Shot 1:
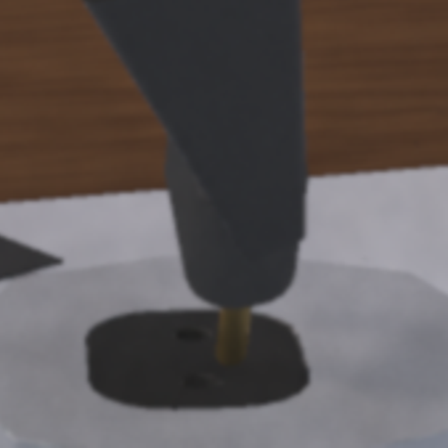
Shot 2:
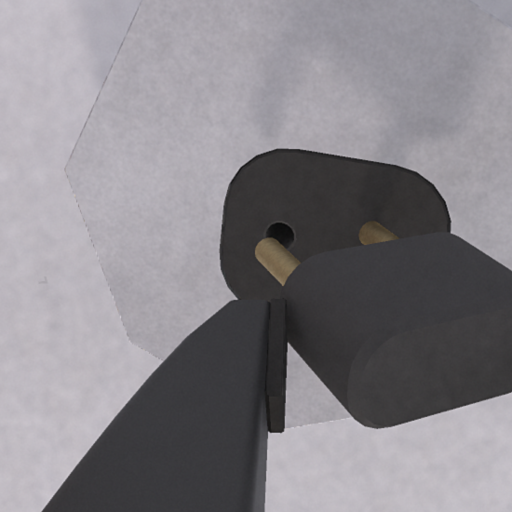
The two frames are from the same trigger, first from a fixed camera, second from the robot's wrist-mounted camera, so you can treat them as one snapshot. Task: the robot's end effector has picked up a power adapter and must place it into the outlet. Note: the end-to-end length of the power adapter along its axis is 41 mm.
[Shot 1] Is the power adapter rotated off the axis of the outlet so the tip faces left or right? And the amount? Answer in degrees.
2 deg left
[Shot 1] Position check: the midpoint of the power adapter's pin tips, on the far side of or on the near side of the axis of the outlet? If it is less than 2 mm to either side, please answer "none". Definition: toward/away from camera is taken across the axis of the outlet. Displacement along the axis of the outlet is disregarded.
far side
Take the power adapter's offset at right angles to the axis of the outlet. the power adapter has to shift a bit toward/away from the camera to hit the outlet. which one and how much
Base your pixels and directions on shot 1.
toward, 2.5 mm
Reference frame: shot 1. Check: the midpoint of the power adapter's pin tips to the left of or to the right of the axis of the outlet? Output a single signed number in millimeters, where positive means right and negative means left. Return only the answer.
+3.0
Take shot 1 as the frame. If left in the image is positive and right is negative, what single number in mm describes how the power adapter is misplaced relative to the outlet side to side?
-3.0 mm
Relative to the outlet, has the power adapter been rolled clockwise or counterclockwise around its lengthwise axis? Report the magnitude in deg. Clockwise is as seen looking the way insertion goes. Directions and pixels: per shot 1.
7 deg counterclockwise
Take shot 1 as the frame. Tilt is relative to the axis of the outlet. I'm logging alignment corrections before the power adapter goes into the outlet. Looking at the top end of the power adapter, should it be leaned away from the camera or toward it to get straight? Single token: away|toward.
away
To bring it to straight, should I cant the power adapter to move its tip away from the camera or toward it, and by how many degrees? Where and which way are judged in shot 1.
Tip toward the camera, 32°
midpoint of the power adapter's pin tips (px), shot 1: (219, 304)
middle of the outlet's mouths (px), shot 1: (196, 356)
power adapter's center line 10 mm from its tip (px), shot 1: (224, 261)
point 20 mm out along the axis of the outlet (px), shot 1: (203, 227)
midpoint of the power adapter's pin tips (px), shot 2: (318, 240)
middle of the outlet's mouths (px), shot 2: (332, 246)
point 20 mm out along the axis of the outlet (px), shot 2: (321, 288)
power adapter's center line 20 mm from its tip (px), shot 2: (379, 291)
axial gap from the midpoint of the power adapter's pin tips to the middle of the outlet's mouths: 7.3 mm
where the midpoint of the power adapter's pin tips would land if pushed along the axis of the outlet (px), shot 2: (323, 226)
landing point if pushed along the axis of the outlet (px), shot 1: (217, 350)
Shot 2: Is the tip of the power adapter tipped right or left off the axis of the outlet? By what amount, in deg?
32 deg left
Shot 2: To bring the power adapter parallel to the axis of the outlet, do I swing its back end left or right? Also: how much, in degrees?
32 deg left
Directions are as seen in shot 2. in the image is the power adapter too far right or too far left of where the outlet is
too far left
